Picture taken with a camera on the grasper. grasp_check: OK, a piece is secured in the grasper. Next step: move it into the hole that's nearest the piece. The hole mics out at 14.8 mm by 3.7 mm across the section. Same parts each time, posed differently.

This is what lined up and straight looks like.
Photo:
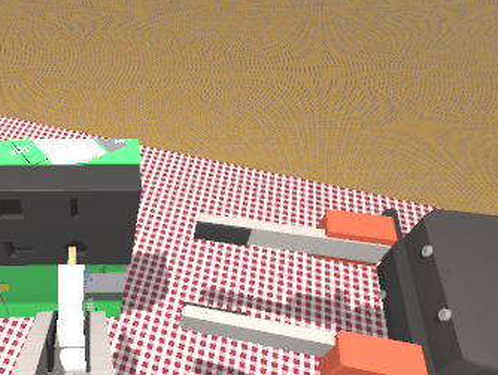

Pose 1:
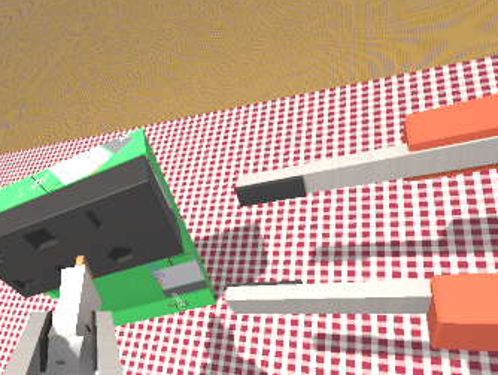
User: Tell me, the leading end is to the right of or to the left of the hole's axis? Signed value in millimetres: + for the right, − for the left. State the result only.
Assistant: -5.3
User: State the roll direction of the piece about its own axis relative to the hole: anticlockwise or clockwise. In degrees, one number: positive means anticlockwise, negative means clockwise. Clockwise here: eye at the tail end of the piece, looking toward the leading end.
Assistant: -8
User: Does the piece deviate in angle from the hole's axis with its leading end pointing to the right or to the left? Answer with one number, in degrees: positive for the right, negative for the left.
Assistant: 6
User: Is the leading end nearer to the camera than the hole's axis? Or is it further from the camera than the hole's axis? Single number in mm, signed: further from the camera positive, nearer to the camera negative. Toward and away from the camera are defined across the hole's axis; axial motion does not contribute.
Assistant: 2.6
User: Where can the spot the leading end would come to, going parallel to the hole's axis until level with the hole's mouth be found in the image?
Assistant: (85, 223)

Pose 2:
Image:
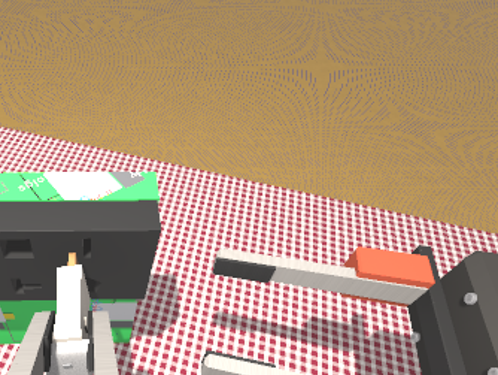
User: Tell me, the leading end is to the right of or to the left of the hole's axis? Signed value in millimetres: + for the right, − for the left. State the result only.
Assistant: -5.8
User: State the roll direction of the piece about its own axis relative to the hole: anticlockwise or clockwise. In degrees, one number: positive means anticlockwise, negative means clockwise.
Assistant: 9
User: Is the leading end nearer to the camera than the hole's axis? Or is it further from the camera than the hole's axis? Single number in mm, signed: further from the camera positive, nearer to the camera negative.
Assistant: 4.8
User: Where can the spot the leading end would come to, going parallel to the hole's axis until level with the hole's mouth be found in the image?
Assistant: (74, 254)

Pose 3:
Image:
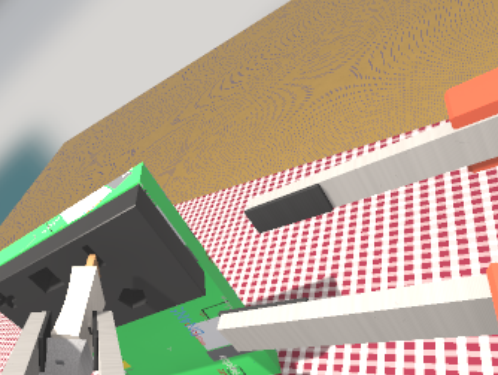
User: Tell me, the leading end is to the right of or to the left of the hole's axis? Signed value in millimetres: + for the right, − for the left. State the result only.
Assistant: 1.6
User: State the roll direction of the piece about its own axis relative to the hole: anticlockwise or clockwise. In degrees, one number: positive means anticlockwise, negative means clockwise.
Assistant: -29
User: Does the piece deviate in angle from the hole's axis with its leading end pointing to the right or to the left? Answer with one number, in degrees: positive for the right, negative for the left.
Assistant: 0
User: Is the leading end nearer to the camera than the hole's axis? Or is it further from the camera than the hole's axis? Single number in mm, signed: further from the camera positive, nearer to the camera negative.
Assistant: 0.4
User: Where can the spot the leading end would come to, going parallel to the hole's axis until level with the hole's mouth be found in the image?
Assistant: (97, 257)

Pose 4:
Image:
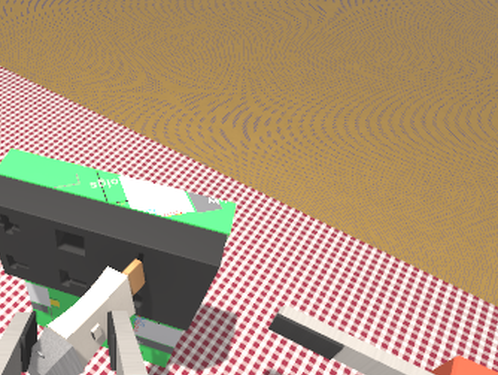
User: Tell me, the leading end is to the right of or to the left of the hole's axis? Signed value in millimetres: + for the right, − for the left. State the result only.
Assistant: 2.3
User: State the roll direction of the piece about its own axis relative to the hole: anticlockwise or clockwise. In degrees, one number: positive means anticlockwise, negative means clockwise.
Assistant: 17
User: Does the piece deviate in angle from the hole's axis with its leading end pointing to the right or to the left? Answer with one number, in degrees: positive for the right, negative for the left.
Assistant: 21
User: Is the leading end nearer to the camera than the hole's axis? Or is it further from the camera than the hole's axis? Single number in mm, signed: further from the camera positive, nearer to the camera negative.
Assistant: 1.2
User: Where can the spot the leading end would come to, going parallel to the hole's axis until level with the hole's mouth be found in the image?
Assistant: (142, 265)
